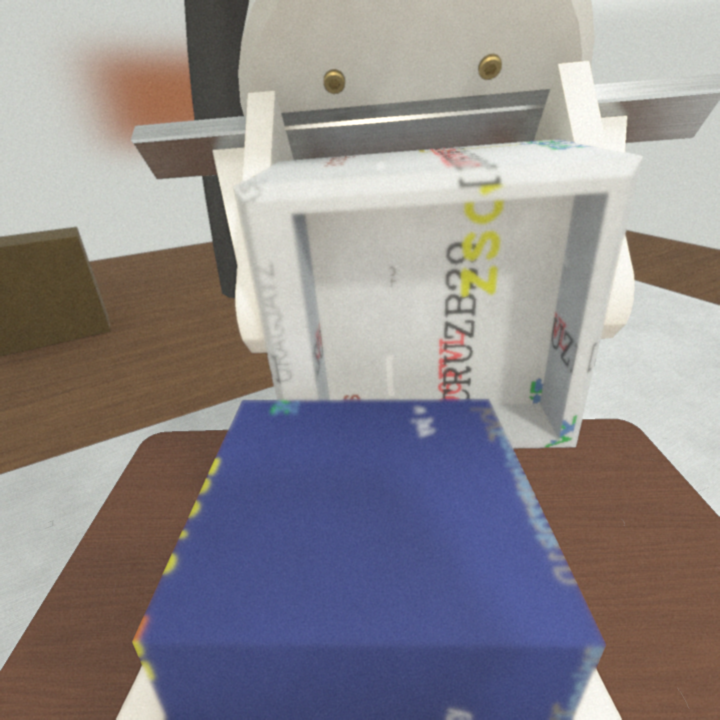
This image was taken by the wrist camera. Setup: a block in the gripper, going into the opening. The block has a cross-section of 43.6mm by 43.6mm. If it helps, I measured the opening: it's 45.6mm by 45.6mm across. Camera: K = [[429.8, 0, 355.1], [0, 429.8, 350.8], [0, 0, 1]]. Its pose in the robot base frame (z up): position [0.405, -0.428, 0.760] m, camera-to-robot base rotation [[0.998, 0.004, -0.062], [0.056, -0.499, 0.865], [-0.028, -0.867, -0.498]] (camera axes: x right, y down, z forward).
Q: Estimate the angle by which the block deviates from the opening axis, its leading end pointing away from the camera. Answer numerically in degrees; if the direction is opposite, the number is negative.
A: +3

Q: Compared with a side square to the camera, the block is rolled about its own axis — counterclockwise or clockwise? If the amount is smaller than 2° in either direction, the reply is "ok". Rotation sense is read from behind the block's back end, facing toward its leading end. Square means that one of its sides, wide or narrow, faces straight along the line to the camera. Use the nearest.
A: ok

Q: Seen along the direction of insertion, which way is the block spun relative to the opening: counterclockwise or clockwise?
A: It's spun clockwise.

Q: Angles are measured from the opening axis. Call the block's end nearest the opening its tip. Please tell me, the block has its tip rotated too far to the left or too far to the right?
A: Too far to the left.

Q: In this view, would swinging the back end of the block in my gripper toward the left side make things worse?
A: No

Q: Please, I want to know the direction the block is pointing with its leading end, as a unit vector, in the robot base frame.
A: [-0.04, 1.00, -0.05]

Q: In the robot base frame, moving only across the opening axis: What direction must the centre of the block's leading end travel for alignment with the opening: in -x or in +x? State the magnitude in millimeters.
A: 13.4 mm +x

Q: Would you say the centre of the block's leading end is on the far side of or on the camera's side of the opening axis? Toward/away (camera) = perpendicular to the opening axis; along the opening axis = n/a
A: far side

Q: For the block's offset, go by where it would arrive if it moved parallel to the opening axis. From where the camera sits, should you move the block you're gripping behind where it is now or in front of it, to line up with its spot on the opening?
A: In front

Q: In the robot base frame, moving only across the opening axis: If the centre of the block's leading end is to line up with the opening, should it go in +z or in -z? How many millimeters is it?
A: 31.4 mm +z

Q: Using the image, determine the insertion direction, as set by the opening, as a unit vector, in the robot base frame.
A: [0.00, 1.00, 0.00]

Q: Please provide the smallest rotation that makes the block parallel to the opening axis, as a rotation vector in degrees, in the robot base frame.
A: [3, 0, -2]

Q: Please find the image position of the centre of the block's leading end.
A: (365, 491)

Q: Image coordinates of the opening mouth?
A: (441, 341)

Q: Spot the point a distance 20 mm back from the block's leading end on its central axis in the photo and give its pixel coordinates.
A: (366, 584)

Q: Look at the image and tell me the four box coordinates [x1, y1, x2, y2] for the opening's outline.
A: [290, 191, 609, 444]

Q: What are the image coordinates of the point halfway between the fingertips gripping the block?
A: (366, 648)

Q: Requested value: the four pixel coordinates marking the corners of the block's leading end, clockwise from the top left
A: (242, 399), (488, 398), (464, 564), (268, 563)

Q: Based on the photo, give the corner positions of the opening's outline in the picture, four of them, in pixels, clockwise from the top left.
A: (290, 213), (609, 191), (558, 439), (325, 444)

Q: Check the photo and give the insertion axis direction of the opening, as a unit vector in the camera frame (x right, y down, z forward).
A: [0.06, -0.50, 0.87]

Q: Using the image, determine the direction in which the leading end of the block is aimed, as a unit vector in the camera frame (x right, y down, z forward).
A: [0.02, -0.45, 0.89]

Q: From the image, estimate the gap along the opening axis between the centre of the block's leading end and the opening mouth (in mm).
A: 5.0

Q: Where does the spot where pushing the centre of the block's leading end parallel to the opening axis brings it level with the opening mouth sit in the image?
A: (366, 472)

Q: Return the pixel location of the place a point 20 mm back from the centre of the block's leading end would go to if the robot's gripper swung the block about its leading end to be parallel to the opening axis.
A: (360, 588)

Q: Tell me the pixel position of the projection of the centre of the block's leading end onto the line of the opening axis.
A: (445, 355)

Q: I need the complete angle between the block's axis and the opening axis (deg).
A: 4
